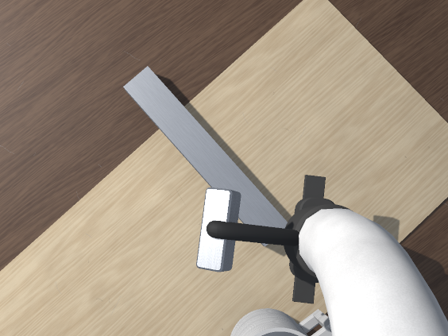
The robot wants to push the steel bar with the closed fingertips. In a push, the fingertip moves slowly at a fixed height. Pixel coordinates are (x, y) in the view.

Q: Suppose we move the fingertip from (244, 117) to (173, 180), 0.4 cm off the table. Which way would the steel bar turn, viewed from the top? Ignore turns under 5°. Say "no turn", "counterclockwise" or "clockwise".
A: counterclockwise
